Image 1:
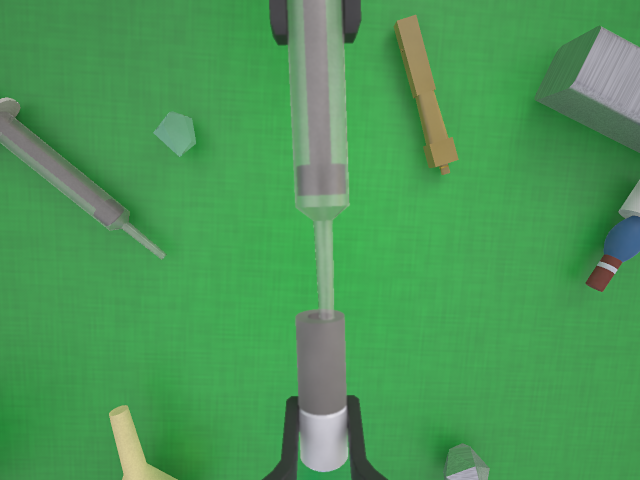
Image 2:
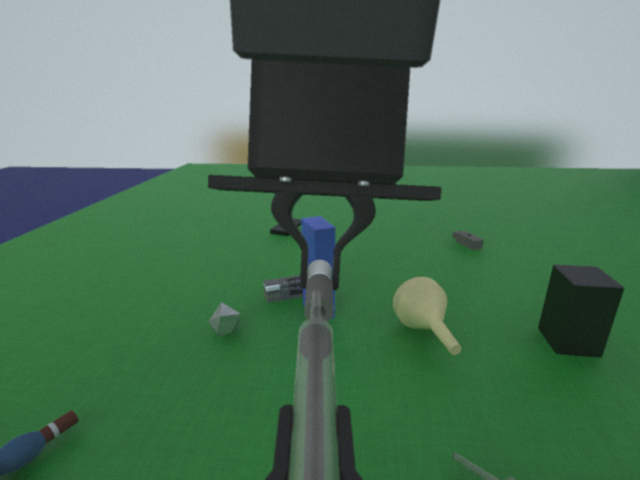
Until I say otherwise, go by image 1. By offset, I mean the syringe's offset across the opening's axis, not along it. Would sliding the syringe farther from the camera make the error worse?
No
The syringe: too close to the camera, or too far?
Too close
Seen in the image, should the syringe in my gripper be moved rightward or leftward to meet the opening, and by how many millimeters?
Leftward, 1.5 mm
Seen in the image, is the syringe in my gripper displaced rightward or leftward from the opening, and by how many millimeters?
Rightward, 1.5 mm
